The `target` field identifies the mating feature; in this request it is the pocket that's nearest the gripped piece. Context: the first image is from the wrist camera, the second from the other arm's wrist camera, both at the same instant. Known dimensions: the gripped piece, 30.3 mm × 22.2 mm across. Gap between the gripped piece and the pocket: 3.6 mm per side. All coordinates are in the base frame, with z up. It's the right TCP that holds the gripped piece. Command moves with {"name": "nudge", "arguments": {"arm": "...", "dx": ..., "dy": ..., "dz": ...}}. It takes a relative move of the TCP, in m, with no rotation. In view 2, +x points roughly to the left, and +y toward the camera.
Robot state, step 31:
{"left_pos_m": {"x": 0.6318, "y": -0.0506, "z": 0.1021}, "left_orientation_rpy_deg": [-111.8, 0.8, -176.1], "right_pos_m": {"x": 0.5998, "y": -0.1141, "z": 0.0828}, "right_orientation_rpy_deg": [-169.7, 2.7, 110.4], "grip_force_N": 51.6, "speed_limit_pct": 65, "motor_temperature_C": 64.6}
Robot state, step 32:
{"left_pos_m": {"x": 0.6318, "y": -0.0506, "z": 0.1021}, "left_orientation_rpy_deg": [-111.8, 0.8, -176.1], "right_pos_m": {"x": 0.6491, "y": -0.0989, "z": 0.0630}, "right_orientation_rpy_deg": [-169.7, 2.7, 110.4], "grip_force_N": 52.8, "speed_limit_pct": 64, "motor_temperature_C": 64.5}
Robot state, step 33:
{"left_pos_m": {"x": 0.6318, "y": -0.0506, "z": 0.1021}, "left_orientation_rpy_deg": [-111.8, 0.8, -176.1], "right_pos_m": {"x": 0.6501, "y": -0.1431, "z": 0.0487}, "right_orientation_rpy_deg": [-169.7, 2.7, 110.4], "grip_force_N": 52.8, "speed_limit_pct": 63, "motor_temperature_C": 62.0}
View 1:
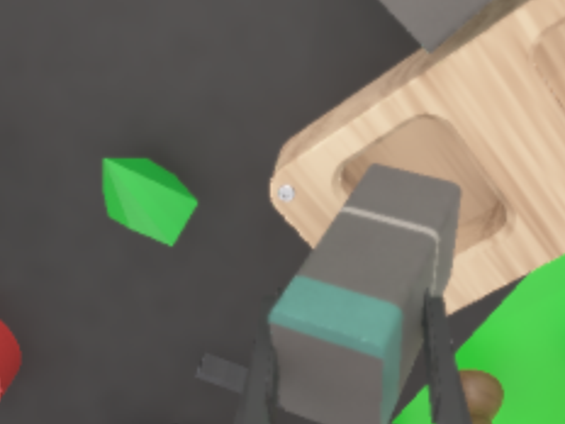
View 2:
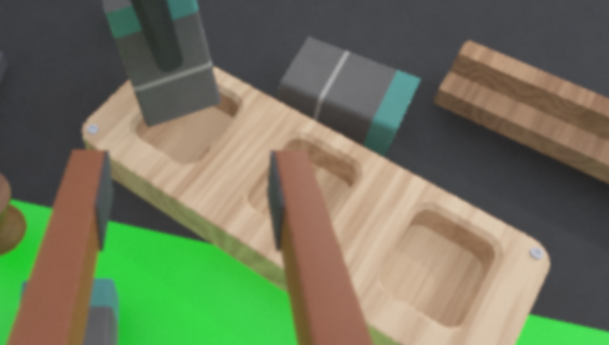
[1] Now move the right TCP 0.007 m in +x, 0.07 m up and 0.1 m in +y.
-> {"name": "nudge", "arguments": {"arm": "right", "dx": 0.0070, "dy": 0.1000, "dz": 0.0700}}

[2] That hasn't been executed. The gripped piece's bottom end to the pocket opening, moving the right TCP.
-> {"name": "nudge", "arguments": {"arm": "right", "dx": -0.0032, "dy": 0.0024, "dz": -0.0059}}
